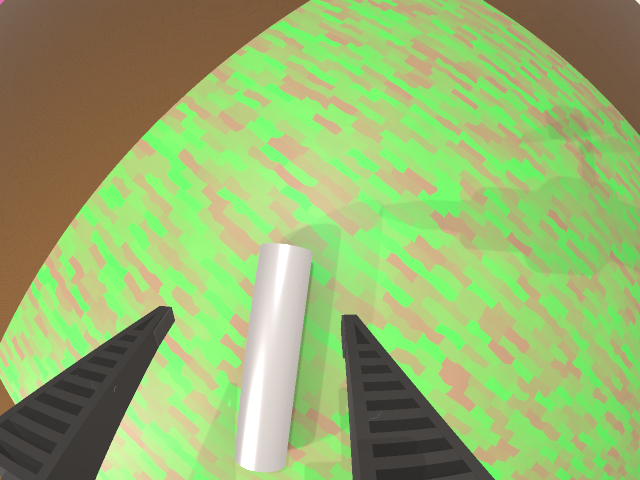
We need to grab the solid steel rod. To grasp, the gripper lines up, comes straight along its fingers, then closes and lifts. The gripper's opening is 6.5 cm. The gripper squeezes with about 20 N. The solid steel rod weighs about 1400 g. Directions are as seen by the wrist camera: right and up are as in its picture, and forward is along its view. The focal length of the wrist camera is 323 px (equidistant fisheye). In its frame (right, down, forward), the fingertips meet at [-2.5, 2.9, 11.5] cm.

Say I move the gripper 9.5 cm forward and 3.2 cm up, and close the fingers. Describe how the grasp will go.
The fingers miss it, and close on air.

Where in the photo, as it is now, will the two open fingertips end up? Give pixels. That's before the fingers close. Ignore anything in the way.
[233, 235] and [331, 237]

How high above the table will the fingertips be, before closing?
4.1 cm

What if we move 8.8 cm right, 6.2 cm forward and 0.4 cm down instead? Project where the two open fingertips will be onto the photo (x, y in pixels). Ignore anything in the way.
[374, 298] and [478, 296]

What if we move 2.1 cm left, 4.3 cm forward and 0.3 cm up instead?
[173, 288] and [293, 294]

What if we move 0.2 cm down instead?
[174, 319] and [341, 328]

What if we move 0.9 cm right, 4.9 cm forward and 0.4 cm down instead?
[229, 301] and [352, 305]
